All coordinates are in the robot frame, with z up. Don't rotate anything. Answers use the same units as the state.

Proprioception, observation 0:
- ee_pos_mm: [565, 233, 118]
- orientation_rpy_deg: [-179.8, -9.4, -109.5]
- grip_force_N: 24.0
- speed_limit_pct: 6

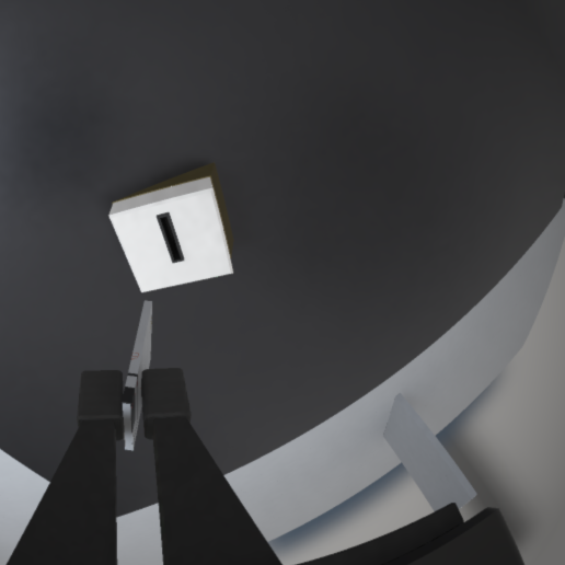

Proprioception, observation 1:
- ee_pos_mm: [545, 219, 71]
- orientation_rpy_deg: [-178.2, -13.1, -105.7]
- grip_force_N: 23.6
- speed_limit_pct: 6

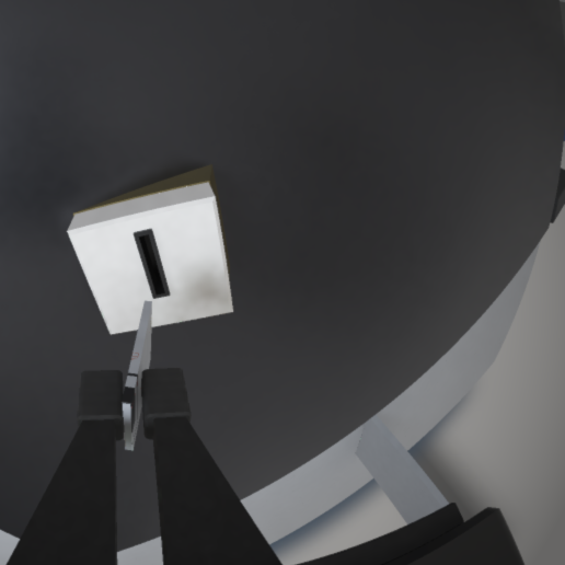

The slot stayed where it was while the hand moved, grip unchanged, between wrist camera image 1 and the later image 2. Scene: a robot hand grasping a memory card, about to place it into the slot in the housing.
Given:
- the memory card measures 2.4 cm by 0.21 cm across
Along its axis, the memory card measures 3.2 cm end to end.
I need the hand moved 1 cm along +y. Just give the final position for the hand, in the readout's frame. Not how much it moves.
[545, 229, 71]
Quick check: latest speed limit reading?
6%
